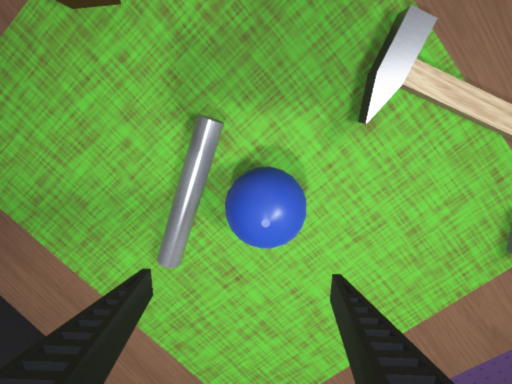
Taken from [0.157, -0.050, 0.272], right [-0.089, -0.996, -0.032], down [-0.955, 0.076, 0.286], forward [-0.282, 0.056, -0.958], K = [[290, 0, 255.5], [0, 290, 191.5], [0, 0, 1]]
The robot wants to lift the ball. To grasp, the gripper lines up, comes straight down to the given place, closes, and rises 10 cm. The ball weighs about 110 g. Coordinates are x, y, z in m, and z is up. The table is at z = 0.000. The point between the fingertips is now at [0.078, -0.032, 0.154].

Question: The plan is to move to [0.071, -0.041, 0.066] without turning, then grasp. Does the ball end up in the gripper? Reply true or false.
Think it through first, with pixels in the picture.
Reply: Open fingertips: [208, 222] and [318, 224]
Their height above the table: 0.066 m
Way in: clear.
The fingers overlap it by 0.004 m from their tips.
They meet a corner or a slope.
That's too steep for friction to hold.
Answer: false
